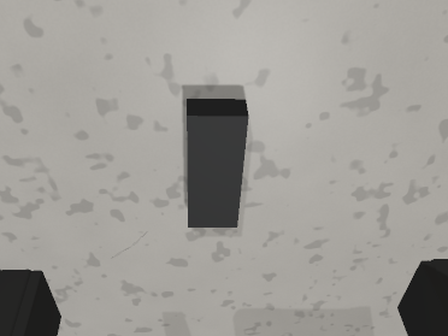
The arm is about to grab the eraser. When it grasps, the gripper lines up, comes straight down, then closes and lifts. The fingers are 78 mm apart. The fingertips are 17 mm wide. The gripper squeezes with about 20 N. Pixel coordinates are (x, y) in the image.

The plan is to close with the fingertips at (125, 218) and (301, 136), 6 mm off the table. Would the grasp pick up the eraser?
Yes.
